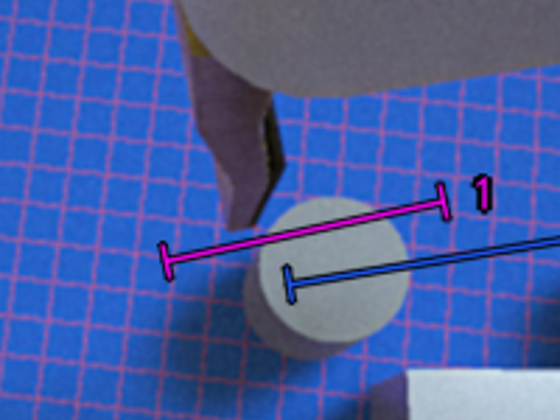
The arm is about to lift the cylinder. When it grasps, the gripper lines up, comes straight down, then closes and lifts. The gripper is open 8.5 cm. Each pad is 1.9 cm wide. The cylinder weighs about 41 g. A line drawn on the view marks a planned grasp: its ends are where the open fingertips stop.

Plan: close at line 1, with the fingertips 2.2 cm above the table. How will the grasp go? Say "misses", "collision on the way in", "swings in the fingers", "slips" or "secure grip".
secure grip
